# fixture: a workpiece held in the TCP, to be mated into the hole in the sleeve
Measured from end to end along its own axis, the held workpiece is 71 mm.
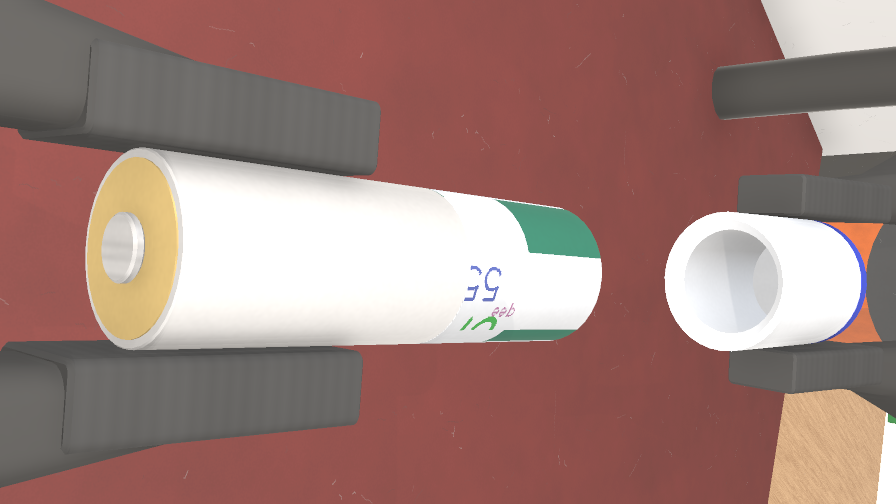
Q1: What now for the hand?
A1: Swing the workpiece's back end 3° further from the camera, pivoting on its tip. Shift the workpiece 1 mm toward the bottom of the picture and 5 mm further from the camera. Then guide it straight in.
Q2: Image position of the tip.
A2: [547, 273]
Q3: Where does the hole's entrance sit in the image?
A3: [724, 281]
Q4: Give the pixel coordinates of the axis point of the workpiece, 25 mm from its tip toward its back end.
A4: [435, 266]
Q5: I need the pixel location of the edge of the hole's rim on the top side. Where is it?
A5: [724, 229]
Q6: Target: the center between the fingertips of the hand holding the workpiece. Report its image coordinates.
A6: [327, 260]
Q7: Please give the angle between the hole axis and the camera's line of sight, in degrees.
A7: 30
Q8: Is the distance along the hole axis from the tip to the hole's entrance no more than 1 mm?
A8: no
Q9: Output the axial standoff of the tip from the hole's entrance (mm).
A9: 62
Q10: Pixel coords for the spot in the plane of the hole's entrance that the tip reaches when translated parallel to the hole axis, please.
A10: [748, 275]
